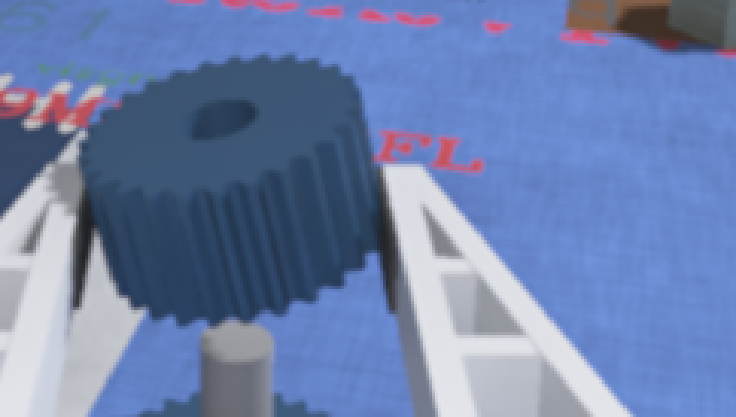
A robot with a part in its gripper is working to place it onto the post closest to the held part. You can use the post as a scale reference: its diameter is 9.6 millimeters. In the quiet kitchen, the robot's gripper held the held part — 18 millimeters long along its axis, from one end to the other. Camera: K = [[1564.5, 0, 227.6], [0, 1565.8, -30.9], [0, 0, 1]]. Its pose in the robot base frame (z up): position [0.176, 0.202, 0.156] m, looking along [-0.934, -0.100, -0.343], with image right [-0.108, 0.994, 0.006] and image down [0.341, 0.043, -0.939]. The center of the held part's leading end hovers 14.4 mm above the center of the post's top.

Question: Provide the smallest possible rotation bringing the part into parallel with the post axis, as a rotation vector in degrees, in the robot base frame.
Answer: [-12, -3, 0]
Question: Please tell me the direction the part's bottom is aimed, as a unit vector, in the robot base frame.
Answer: [-0.04, 0.21, -0.98]
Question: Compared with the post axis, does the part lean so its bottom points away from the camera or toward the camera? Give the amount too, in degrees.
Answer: Away, 1°
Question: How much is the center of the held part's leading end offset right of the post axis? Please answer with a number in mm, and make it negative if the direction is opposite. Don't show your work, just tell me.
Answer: 1
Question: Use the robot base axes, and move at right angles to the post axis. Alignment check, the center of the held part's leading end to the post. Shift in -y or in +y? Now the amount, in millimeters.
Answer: -y, 1 mm
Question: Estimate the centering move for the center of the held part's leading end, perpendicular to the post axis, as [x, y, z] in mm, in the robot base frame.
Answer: [0.2, -1.4, 0.0]
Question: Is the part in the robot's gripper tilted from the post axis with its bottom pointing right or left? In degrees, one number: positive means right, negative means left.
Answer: 13
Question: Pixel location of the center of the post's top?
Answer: (236, 341)
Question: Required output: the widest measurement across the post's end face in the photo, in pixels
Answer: 74 px
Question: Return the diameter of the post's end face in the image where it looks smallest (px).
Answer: 42 px
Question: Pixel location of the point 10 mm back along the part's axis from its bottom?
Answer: (230, 174)
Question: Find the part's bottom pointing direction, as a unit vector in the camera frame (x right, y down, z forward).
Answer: [0.21, 0.91, 0.36]
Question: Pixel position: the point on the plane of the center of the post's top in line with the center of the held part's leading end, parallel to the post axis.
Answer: (246, 341)
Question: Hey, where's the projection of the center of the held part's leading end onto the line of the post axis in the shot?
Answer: (236, 243)
